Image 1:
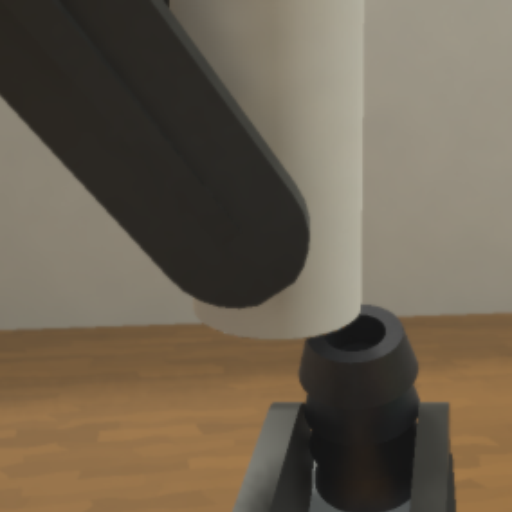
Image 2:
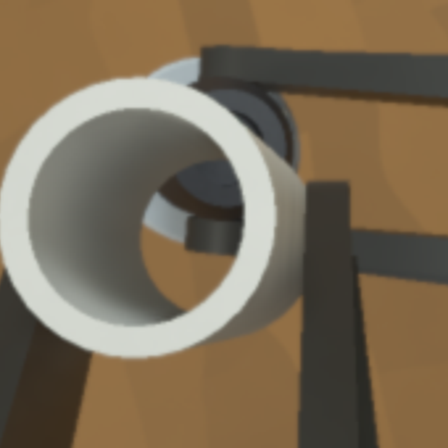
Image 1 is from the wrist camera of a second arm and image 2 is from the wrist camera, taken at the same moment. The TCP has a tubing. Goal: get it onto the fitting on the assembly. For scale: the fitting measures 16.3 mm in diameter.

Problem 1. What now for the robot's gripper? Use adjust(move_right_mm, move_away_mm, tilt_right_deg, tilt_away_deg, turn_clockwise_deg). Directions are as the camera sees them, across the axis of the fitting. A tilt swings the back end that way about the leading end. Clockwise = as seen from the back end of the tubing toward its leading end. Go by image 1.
adjust(9.5, -2.3, -6, -13, 0)
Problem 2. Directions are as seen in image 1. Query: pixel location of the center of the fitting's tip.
(355, 332)
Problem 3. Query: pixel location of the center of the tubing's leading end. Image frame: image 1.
(278, 307)
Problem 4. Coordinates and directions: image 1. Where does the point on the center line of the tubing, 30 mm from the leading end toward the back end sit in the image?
(270, 64)
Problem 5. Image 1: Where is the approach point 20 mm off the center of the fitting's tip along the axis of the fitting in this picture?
(341, 197)
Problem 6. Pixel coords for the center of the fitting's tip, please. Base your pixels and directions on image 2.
(227, 147)
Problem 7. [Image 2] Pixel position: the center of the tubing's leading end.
(219, 238)
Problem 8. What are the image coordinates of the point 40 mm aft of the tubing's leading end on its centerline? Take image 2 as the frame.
(146, 219)
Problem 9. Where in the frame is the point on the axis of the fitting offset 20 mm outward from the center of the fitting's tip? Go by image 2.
(247, 144)
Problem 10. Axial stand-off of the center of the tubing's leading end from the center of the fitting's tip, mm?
3.7 mm
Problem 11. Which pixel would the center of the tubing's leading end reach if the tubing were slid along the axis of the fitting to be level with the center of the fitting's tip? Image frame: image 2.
(216, 236)
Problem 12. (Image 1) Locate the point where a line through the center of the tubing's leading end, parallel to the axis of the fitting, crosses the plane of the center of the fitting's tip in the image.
(281, 330)
